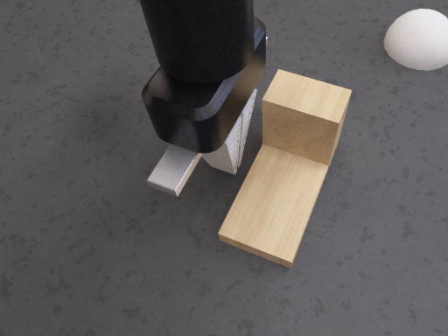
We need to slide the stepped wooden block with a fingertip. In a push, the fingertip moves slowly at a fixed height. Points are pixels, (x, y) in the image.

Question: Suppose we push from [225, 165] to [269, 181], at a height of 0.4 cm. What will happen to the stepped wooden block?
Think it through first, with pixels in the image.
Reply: In the image, it goes mostly right.
The center of mass is at [294, 150]. Projected to the push's height, it's at [292, 163].
The push's line passes below the center of mass.
Pushing right, below the center of mass, turns it counterclockwise.
Answer: It slides, and turns counterclockwise by about 20° (seen from above).
